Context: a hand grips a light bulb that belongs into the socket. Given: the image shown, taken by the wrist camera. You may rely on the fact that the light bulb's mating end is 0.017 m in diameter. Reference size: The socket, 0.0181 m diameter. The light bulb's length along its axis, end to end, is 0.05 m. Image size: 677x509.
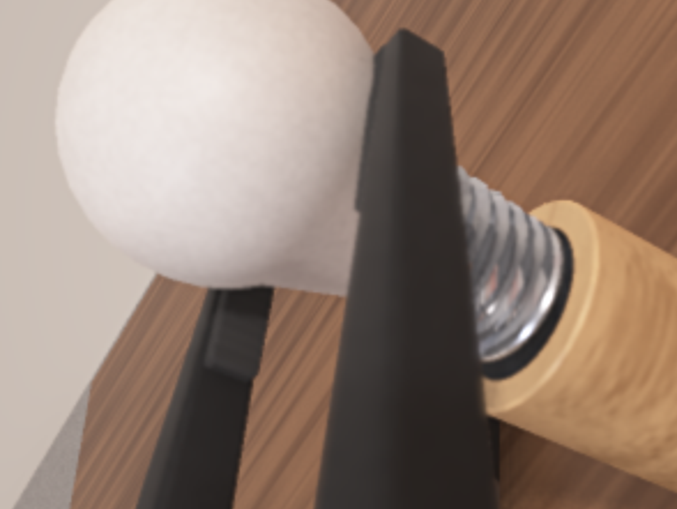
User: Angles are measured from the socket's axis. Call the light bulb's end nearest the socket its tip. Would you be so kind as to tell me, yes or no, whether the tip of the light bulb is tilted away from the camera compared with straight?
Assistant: Yes
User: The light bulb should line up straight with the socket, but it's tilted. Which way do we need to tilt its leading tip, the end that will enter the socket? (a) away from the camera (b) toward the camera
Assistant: b
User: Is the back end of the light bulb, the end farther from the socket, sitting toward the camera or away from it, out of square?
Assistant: Toward the camera
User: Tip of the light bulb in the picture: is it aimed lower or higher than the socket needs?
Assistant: lower
